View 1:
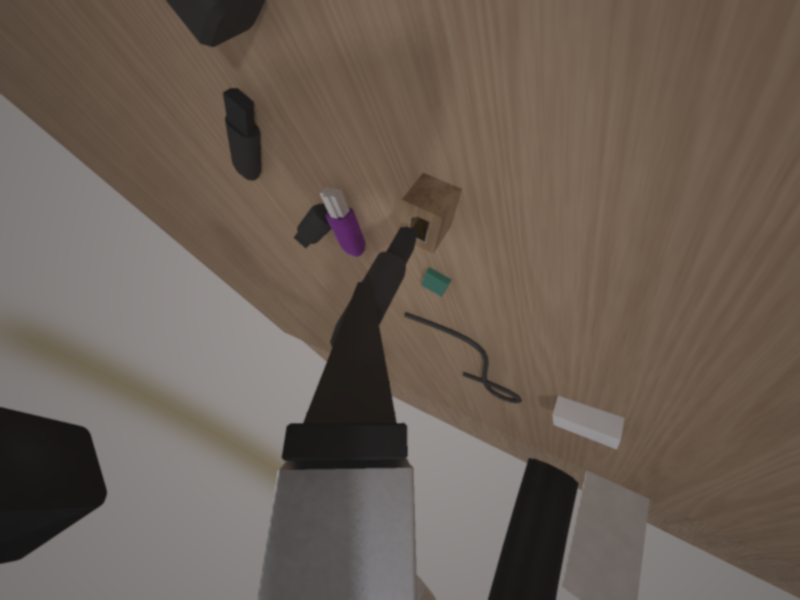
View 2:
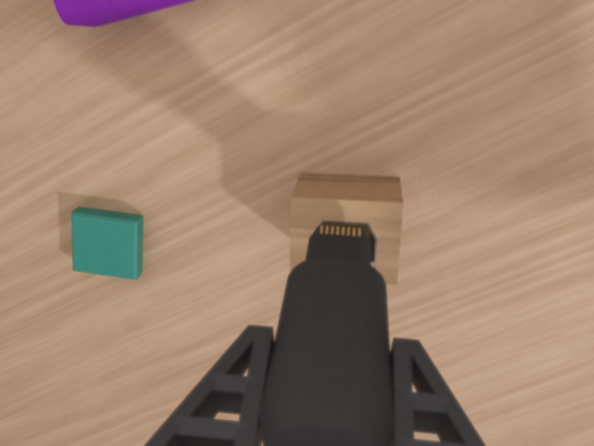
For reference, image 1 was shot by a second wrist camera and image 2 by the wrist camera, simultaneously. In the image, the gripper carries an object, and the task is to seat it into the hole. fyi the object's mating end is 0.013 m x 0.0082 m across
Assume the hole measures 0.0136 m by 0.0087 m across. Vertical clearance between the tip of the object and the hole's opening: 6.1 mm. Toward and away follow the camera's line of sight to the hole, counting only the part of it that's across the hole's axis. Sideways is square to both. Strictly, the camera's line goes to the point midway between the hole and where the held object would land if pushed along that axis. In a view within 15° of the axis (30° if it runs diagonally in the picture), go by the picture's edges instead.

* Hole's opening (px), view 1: [418, 228]
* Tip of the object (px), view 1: [407, 236]
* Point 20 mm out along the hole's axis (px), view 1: [396, 259]
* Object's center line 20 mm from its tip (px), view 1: [389, 269]
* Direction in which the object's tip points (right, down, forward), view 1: [0.40, -0.79, 0.46]
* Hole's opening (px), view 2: [344, 241]
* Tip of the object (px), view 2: [339, 243]
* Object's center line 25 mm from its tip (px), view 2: [334, 309]
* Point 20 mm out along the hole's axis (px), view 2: [339, 280]
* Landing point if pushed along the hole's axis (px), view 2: [341, 232]
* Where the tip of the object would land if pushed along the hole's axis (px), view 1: [414, 228]
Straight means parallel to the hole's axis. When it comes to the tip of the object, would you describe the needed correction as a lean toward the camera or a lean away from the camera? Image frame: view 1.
Toward
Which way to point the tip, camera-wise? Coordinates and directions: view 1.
Toward the camera.
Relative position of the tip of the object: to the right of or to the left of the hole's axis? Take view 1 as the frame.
Left
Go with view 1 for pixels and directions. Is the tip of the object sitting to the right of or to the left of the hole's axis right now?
Left
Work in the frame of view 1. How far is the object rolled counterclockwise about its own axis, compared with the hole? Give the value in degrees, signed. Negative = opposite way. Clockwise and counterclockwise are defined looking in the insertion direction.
-1.9
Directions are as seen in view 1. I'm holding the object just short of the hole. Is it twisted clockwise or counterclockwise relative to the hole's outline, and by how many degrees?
Clockwise, 1.9 degrees.
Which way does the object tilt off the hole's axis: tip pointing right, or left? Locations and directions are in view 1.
Left
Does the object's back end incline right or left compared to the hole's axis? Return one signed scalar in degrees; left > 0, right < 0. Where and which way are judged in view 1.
-5.4
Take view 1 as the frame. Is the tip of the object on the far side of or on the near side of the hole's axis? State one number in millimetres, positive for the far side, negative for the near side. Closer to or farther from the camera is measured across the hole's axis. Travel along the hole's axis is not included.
1
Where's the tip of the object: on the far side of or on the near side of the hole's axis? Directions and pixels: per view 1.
Far side
